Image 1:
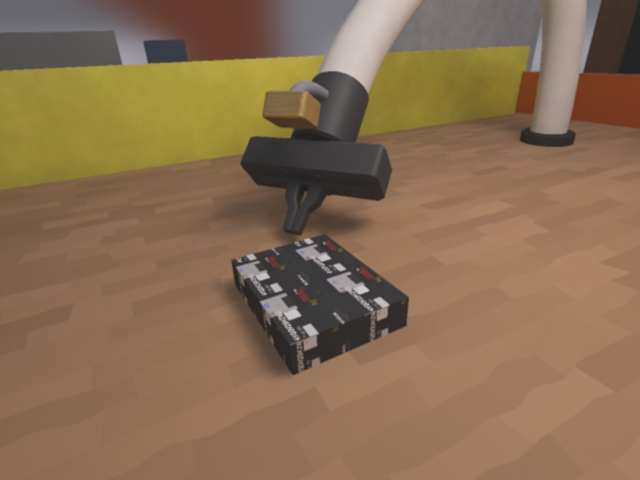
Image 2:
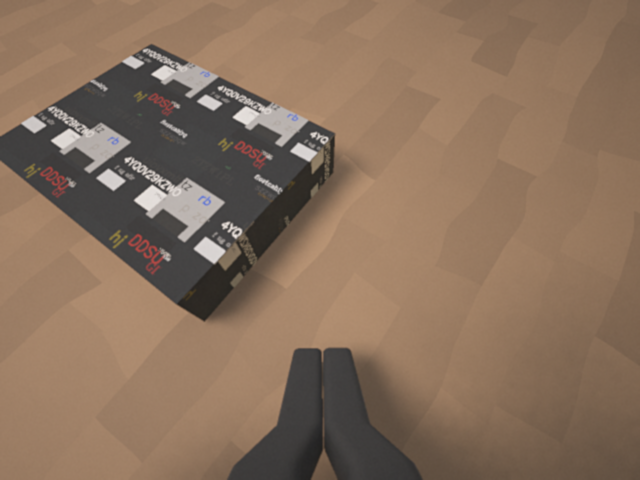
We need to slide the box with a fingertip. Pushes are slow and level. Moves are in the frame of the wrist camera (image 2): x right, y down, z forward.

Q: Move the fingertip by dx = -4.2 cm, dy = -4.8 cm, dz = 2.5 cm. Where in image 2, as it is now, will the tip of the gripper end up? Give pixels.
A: (216, 217)

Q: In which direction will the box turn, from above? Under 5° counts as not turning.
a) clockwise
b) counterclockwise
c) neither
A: c
